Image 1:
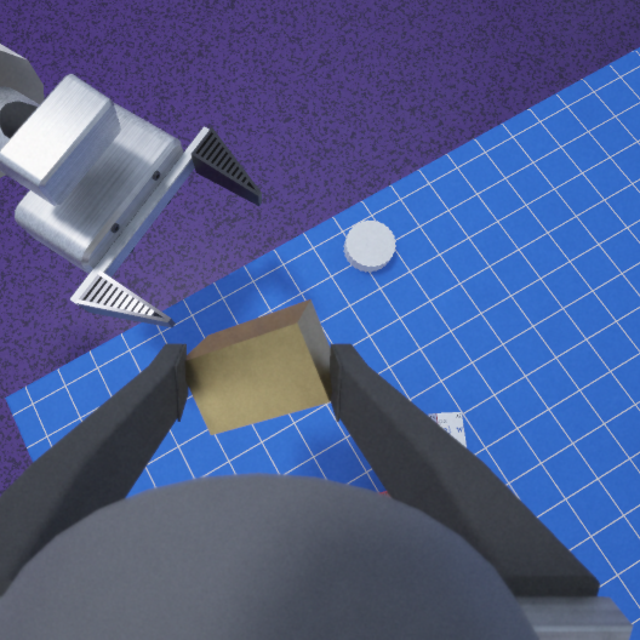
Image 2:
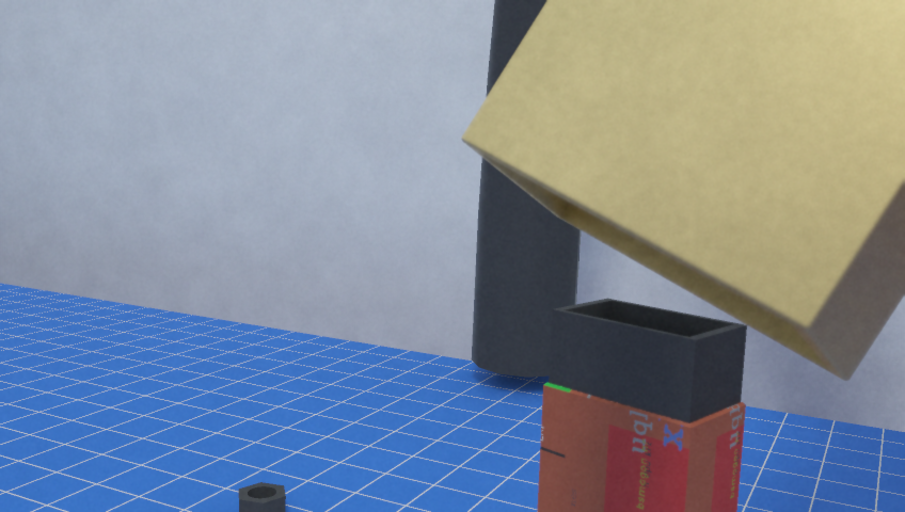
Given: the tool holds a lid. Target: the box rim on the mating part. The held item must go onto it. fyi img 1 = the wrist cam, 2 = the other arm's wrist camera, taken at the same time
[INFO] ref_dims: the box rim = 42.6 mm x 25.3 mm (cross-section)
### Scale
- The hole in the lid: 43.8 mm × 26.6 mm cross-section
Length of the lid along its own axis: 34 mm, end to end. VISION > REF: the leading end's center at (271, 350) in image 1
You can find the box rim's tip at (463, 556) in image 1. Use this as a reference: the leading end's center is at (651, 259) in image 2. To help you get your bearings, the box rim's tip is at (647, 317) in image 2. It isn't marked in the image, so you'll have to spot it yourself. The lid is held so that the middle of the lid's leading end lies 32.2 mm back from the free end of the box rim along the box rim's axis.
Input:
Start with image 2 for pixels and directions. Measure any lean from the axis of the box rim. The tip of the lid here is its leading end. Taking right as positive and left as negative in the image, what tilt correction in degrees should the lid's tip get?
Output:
28°
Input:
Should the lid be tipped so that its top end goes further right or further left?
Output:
left
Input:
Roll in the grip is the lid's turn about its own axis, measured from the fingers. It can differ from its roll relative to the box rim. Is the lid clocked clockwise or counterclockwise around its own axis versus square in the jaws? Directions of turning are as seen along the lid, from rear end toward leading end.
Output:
Counterclockwise
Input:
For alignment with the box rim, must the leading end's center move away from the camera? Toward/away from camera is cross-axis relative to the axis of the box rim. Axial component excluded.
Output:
Yes
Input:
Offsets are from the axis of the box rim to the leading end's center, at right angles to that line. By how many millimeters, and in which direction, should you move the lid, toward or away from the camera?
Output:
120 mm away from the camera
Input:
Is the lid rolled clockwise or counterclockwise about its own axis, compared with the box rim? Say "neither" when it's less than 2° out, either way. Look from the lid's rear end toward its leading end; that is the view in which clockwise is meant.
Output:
Counterclockwise
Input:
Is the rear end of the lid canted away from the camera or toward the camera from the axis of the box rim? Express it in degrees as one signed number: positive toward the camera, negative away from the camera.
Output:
-13
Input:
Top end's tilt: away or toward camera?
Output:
away
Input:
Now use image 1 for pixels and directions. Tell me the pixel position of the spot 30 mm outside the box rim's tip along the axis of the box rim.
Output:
(492, 576)
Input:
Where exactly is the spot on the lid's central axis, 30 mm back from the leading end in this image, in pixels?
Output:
(254, 378)
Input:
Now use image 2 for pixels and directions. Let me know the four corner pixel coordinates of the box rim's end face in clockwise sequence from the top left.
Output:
(552, 309), (607, 298), (747, 325), (695, 340)
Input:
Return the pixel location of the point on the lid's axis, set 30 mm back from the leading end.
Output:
(783, 54)
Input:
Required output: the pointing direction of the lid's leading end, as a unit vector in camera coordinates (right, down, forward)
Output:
[-0.53, 0.85, 0.03]
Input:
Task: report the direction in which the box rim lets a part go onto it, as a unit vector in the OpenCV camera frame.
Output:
[-0.03, 0.99, 0.15]
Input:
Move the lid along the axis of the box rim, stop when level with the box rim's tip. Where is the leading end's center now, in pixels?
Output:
(635, 505)
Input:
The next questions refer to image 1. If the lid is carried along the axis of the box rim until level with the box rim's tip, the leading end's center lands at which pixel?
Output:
(272, 360)
